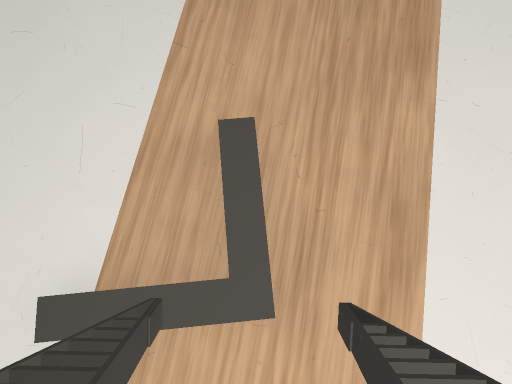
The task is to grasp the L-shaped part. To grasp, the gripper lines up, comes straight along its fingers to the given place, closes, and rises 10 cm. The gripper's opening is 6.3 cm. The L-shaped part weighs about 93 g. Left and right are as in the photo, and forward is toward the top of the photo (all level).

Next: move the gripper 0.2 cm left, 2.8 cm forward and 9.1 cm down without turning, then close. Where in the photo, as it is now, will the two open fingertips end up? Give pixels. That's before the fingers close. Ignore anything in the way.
(200, 251) and (296, 253)

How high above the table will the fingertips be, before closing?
0.8 cm

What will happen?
It's held firmly, and lifts cleanly.

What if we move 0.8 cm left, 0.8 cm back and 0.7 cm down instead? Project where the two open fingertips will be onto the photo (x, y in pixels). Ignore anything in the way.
(146, 331) and (314, 335)
